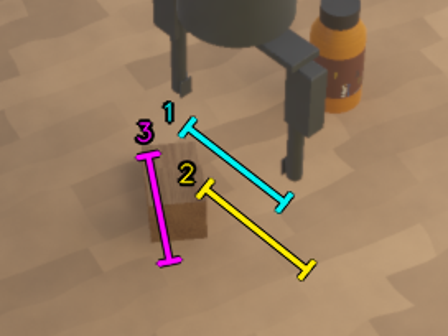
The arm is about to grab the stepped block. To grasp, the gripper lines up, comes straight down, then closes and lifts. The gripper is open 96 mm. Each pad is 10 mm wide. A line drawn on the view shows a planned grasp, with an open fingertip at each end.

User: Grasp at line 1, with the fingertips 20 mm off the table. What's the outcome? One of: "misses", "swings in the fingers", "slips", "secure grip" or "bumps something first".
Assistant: misses
